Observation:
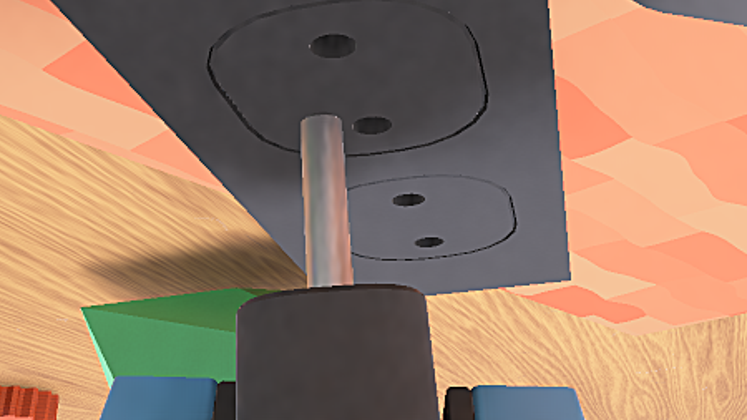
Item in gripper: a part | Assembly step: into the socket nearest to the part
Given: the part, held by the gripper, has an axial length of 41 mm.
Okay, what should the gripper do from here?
Swing the part's back end 4.0 degrees to the near side, pivoting on its tip. Turn it 13.5 degrees counterclockwise, as seen from its back end. Move the part 0.0039 m right and 0.0084 m to the near side. Then guide it straight in.
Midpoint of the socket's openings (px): (354,89)
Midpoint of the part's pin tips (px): (322,150)
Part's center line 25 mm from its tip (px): (336,393)
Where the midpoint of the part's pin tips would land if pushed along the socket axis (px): (321,124)
